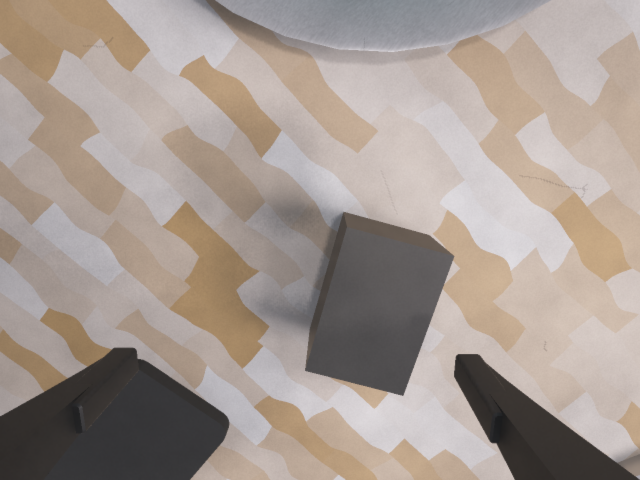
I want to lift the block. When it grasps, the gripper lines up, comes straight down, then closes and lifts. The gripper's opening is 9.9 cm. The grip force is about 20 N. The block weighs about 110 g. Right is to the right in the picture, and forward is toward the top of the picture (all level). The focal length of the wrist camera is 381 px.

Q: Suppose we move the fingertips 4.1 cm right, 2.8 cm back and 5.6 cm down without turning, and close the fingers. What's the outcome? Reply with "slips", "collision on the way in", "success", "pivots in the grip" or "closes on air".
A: success
